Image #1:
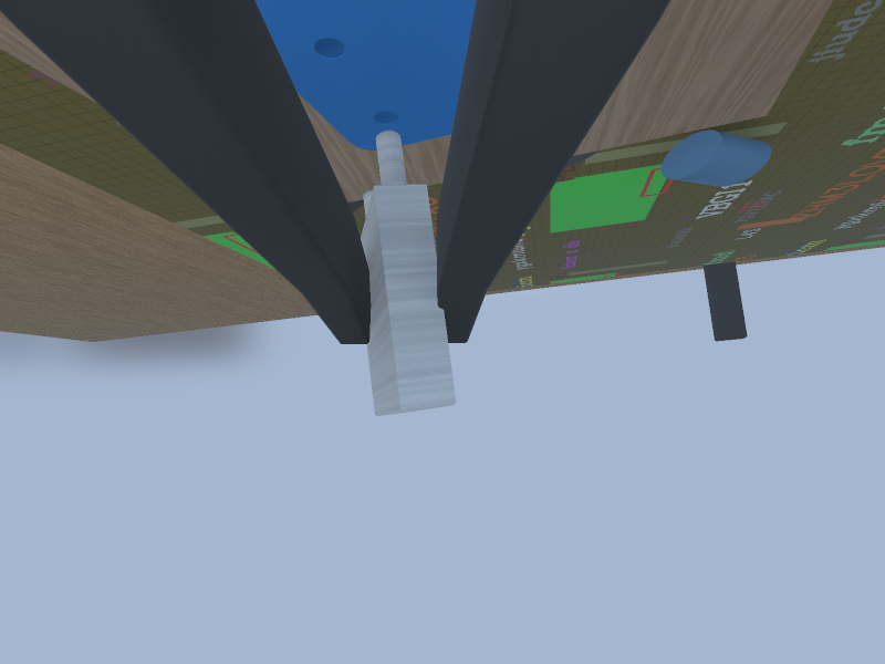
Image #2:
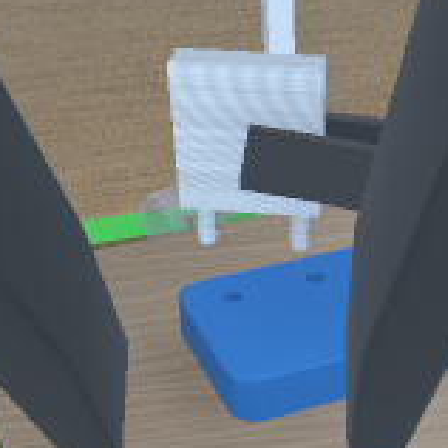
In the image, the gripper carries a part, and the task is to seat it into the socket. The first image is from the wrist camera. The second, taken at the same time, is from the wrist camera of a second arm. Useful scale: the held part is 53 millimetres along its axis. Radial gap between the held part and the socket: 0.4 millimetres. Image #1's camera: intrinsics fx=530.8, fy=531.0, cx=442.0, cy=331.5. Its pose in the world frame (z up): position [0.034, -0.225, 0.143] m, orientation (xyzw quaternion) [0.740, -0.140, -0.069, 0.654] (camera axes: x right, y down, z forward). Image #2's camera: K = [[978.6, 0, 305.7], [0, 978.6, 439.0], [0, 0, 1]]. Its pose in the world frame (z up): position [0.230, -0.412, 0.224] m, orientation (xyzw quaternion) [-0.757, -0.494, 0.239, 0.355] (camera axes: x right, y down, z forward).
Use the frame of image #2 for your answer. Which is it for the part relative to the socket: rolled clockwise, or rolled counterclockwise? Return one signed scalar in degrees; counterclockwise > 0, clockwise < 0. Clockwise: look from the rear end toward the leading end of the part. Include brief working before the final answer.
Across its leading end, its midline runs from (200, 241) to (307, 249)
Matched to the socket, that would run from (202, 256) to (303, 234)
So it's rolled about 31° clockwise
So: -31
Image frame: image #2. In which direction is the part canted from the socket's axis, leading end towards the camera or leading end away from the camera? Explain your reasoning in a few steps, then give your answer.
If it were straight, the part would be seen about 62° from end-on
It's seen about 59° from end-on
Its rear end leans 62 - 59 = 3° towards the camera, so its leading end points away from the camera
So: Away
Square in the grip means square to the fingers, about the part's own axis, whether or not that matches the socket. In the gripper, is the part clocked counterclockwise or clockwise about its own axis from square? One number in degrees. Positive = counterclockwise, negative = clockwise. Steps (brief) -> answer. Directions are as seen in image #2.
Across its leading end, its midline runs from (200, 241) to (307, 249)
Square in the fingers, that would run from (199, 248) to (308, 242)
So it's rolled about 13° clockwise
So: -13
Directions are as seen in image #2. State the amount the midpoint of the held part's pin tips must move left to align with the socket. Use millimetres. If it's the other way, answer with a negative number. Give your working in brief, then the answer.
Leading end at (253, 245), socket at (275, 286)
Gap along the axis ≈ 15.3 mm
Pushed straight in, it lands at (256, 291)
Its miss has a component of 19.1 px left
Scale that way ≈ 3.36 px/mm
Offset = 19.1 / 3.36 = 5.7 mm
So: -5.7
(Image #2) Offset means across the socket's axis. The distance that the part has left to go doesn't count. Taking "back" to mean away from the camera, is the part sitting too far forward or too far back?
too far forward
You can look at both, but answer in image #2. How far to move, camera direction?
2.5 mm away from the camera.
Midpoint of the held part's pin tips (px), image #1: (379, 167)
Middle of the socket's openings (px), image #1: (361, 87)
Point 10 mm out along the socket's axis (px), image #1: (363, 131)
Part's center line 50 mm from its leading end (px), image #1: (407, 395)
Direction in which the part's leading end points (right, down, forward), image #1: [-0.13, -0.98, 0.14]
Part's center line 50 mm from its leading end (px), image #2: (247, 72)
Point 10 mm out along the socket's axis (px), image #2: (274, 256)
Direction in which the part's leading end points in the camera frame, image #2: [0.00, 0.74, 0.67]
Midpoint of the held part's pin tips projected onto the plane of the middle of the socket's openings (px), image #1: (375, 101)
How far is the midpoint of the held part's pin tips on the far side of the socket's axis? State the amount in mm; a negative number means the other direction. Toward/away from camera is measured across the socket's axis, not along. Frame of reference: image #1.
5.6
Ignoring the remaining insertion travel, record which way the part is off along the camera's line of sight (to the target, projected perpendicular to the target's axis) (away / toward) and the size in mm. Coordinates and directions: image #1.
Away, 5.6 mm
